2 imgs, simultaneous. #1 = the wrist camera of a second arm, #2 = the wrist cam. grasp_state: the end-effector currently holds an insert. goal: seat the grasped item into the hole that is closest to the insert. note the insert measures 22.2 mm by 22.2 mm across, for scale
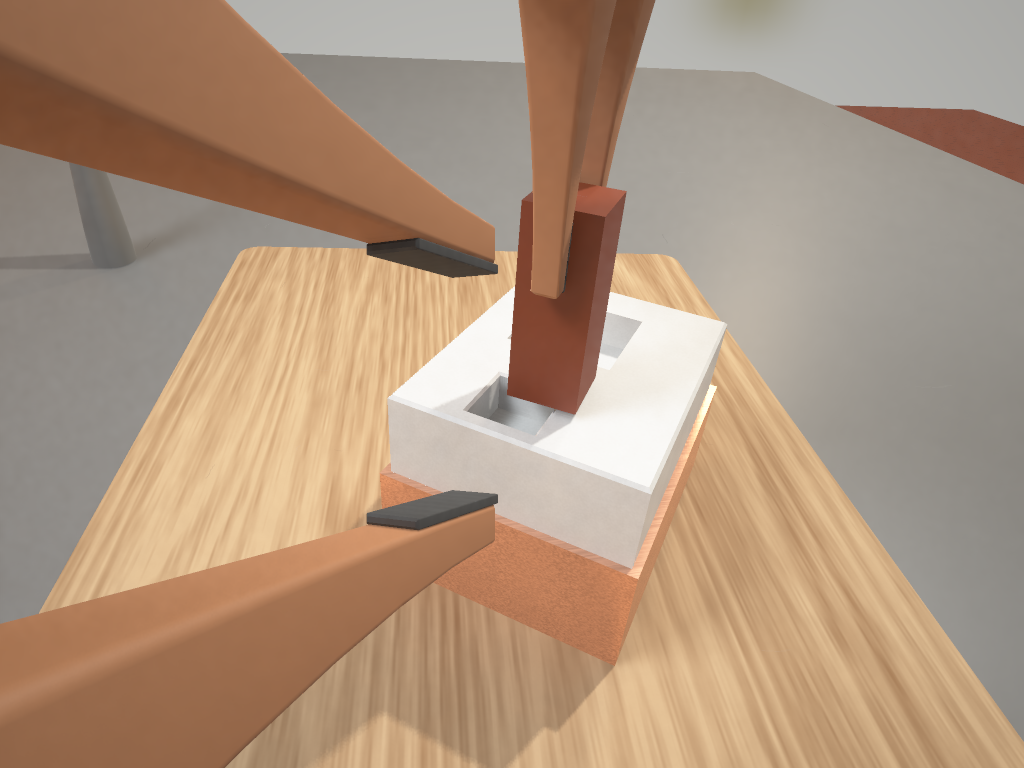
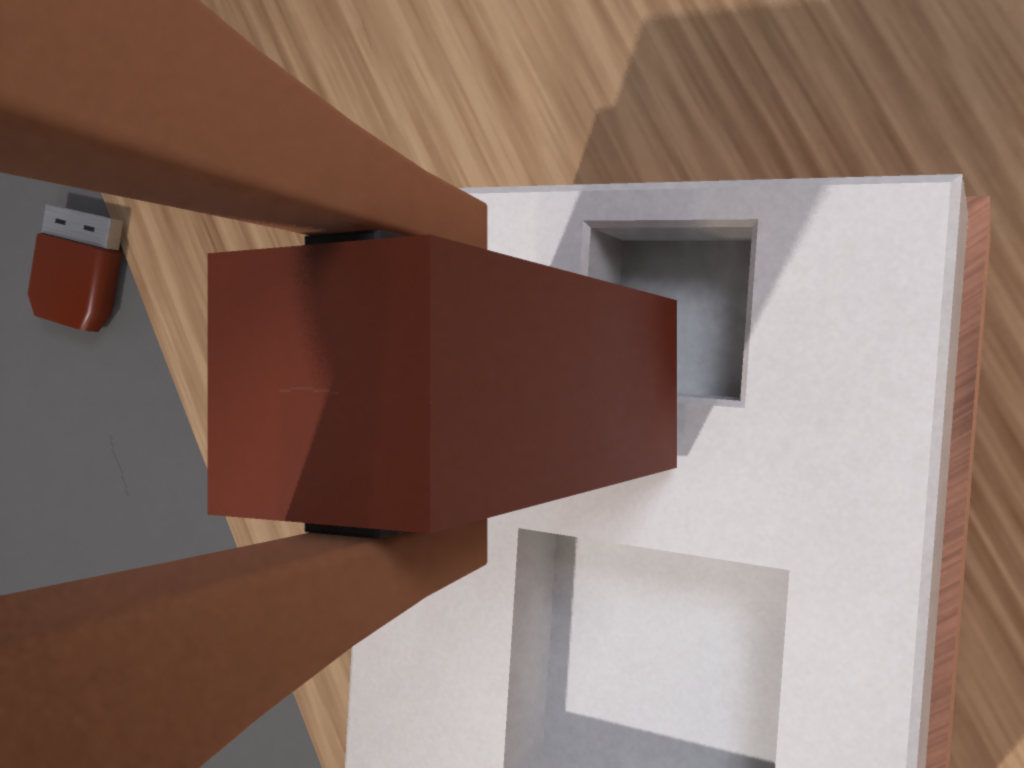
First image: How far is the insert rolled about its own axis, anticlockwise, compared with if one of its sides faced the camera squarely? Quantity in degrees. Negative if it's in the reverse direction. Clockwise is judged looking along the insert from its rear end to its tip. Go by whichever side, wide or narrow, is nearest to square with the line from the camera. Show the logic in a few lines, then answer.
Across its tip, its midline runs from (519, 376) to (585, 395)
Square to the camera, that would run from (517, 381) to (587, 390)
So it's rolled about 15° clockwise
Answer: -15
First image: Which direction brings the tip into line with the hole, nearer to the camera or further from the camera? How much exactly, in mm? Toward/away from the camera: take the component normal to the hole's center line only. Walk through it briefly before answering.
The first image: tip at (552, 386), hole at (516, 401)
The second image: tip at (598, 384), hole at (660, 310)
Let g be the gap along the axis, d the offset away from the first image's camera, and s the offset to the right in the first image
s ≈ 10.7 mm
In the first image it looks 6.0 mm out along the axis: 0.81 g + 0.59 d - 0.02 s = 6.0
In the second image it looks 11.7 mm across the axis (down is positive): 0.86 d + 0.51 s = 11.7
Solving: g = 2.4 mm, d = 7.3 mm
Answer: nearer, 7.3 mm
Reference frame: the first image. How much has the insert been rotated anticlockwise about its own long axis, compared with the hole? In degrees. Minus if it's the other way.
+4
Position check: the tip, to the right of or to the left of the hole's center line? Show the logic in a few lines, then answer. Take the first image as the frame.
Tip at (552, 386), hole at (516, 401)
Gap along the axis ≈ 2.3 mm
Pushed straight in, it lands at (551, 391)
Its miss has a component of 33.8 px to the right
Scale that way ≈ 3.17 px/mm
Offset = 33.8 / 3.17 = 10.7 mm
Answer: right
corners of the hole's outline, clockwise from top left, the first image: (500, 373), (564, 394), (535, 433), (466, 409)
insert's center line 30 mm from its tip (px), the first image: (562, 302)
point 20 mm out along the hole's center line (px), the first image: (521, 347)
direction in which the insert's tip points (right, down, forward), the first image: [-0.07, 0.82, 0.57]
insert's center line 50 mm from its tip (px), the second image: (394, 384)
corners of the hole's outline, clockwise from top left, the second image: (588, 226), (750, 225), (738, 400), (577, 388)
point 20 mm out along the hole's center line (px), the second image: (607, 298)
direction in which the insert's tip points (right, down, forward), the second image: [0.45, 0.00, 0.89]
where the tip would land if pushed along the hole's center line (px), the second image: (604, 384)
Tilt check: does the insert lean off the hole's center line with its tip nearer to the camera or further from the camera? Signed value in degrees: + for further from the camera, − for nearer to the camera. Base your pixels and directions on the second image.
0
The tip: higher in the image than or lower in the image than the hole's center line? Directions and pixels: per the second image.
lower
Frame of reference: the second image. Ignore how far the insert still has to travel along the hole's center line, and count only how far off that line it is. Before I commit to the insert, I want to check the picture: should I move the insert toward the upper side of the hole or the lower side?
Move it toward the upper side in the picture.
